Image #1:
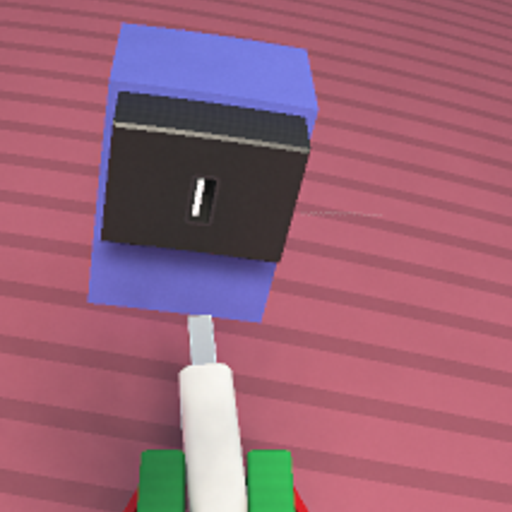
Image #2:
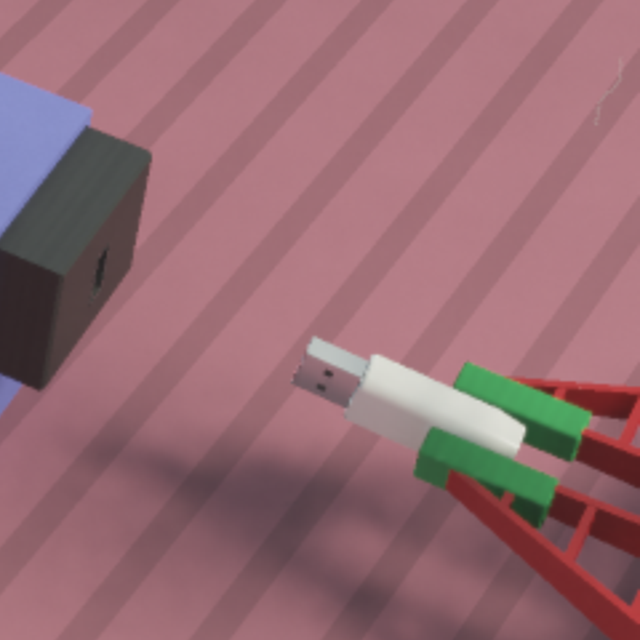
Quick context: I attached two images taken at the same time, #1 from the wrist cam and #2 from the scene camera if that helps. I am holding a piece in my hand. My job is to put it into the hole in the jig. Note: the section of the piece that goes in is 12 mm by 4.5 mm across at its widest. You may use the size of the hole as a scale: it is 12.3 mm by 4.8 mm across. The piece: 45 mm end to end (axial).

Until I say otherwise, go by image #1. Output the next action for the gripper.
Tilt the piece's back end 6° to the left and 10° toward the viewer, pivoting on its leading end. Turn it 9° clockwise, as seen from its back end. Then push it straight in.
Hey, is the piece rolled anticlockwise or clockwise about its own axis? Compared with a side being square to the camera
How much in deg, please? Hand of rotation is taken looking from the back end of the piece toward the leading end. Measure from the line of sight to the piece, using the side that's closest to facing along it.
clockwise, 3°
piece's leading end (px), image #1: x=199, y=334
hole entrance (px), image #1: x=202, y=200
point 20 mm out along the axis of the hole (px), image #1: x=200, y=254
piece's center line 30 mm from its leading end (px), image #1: x=214, y=472
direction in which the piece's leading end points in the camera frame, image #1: [-0.09, -0.87, 0.49]
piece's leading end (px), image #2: x=301, y=359
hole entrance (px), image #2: x=99, y=274
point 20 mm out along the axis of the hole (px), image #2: x=188, y=312
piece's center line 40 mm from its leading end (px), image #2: x=489, y=445
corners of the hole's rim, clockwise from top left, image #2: x=108, y=245, x=100, y=289, x=90, y=302, x=98, y=259
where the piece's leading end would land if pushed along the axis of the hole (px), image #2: x=99, y=274
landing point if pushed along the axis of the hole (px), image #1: x=202, y=201
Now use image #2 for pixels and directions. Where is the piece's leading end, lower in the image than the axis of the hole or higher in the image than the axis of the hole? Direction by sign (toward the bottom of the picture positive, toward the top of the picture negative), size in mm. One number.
0.0
